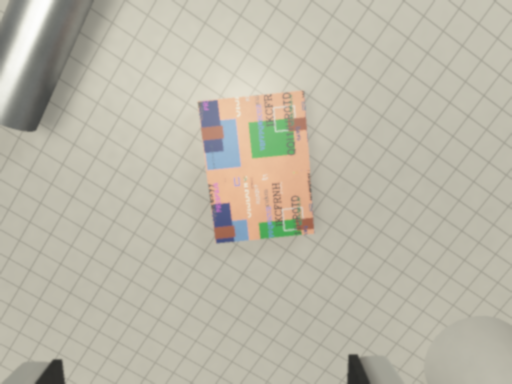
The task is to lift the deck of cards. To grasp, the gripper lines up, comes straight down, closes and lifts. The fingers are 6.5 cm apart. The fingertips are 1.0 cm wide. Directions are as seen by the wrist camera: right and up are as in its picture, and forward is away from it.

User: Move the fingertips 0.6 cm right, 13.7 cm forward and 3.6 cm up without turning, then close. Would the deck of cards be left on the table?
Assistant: Yes.
